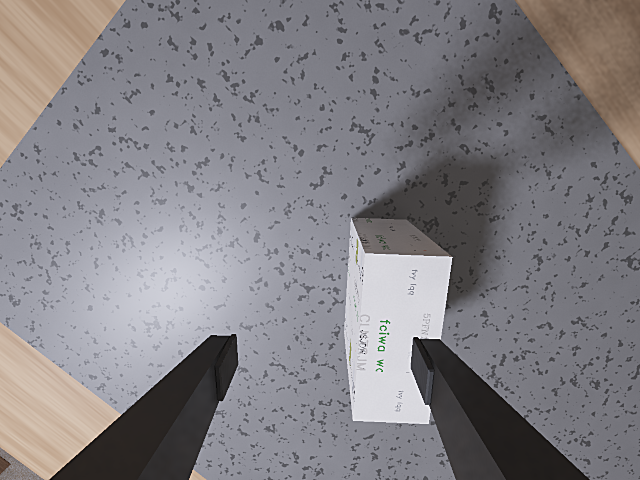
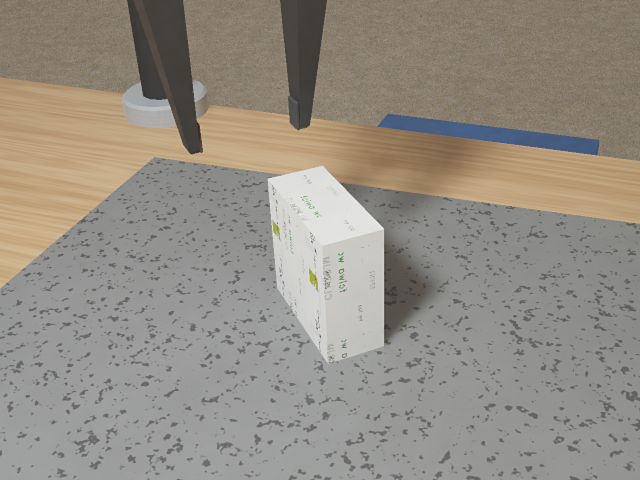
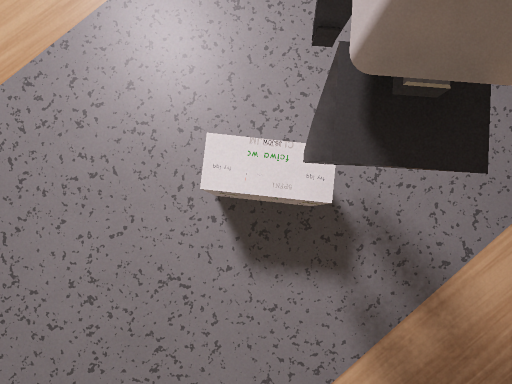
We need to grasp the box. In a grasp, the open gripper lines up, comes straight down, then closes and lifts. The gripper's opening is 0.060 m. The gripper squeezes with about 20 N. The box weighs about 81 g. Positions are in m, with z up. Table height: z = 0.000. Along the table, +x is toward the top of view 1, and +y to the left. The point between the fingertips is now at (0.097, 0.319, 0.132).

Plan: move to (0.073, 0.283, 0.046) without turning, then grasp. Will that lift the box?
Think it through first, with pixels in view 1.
Open fingertips: (334, 304) and (432, 306)
Their height above the table: 0.046 m
Way in: clear.
The fingers overlap it by 0.043 m from their tips.
Width at the pads: 0.039 m
Once gripped, the pads press on it head-on.
Weight: about 81 g
Center of mass: (383, 304), 0.002 m horizontally from the middle of where it's gripped
The pads can hold that.
Answer: Yes

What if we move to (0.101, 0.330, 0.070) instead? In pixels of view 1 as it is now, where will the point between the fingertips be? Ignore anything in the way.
(304, 276)

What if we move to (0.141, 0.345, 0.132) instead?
(241, 225)

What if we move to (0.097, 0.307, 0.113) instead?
(355, 323)

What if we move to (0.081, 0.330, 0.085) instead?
(303, 324)

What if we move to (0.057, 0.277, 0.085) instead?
(406, 367)

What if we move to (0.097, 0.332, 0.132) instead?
(287, 350)

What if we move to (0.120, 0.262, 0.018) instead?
(412, 222)
